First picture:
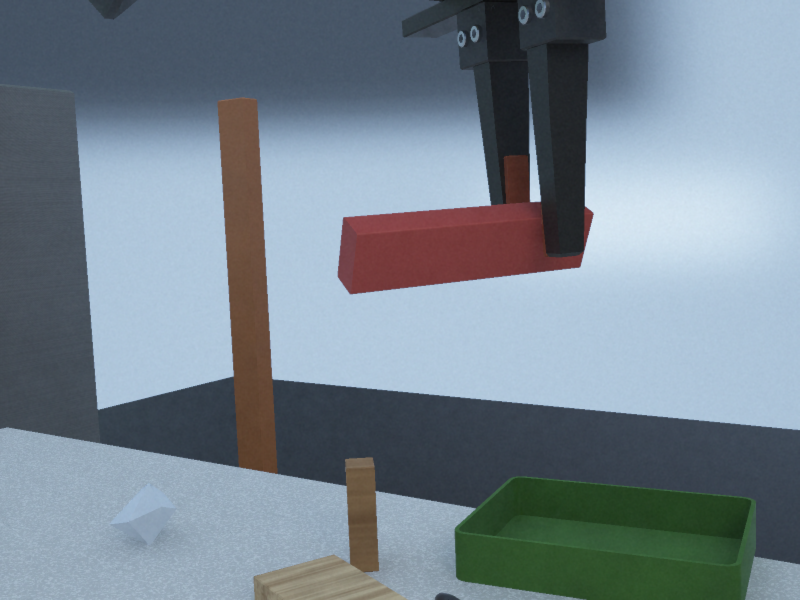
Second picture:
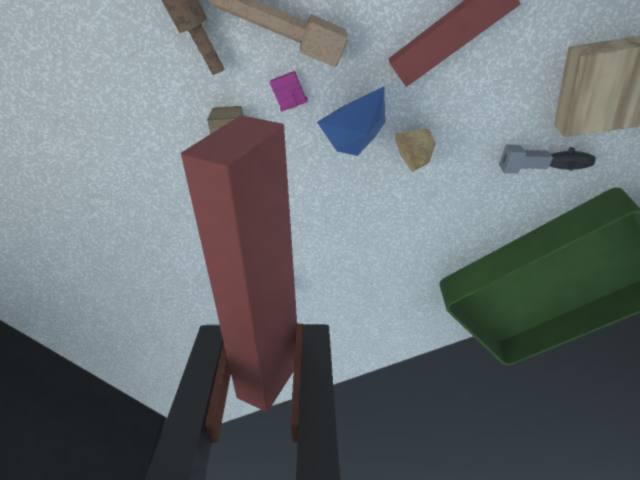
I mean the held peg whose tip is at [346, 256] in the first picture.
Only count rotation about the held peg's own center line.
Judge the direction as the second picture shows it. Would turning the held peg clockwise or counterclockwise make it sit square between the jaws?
Counterclockwise
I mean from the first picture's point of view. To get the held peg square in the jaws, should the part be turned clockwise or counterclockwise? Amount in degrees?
Counterclockwise, 26 degrees
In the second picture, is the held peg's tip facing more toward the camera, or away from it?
Toward
